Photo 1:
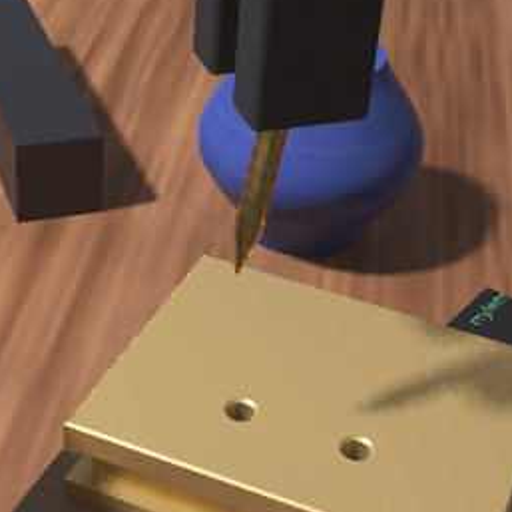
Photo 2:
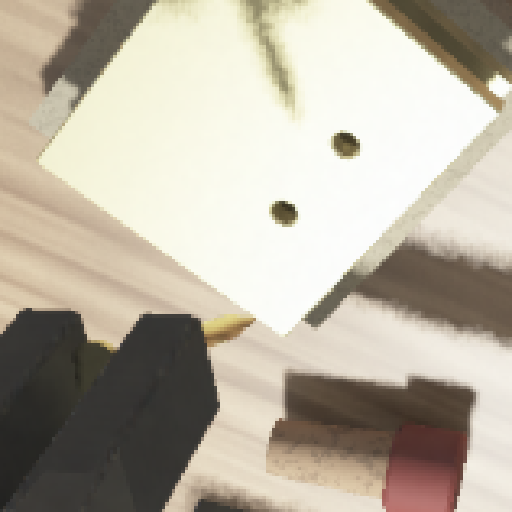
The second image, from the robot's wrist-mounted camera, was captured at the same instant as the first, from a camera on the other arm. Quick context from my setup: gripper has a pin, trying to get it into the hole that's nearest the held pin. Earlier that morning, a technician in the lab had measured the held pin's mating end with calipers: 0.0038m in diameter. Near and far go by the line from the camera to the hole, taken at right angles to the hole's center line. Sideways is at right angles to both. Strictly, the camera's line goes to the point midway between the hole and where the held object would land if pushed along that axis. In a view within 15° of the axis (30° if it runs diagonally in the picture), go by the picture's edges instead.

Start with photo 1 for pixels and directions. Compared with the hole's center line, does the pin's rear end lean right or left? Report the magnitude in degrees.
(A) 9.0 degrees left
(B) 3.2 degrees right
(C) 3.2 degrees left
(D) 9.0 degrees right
D

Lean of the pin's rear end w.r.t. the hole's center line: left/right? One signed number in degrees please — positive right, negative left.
9.0

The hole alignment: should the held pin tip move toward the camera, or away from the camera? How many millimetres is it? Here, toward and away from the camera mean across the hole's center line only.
3.8 mm away

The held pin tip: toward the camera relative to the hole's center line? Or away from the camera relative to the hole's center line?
toward

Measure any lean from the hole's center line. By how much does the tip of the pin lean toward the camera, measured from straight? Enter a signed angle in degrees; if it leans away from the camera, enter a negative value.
23.8°

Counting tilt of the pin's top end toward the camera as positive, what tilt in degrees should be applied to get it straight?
23.8°
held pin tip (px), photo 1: (236, 273)
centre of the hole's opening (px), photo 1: (241, 409)
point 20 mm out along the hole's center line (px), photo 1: (251, 295)
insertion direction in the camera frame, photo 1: [-0.05, 0.84, 0.55]
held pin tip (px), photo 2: (254, 318)
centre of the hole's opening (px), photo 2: (284, 213)
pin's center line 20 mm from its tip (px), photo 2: (159, 351)
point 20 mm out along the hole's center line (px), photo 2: (245, 276)
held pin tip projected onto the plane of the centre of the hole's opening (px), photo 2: (303, 233)
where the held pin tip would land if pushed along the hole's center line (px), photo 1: (223, 426)

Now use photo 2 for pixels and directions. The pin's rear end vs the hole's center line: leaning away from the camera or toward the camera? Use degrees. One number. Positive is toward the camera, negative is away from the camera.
5.3
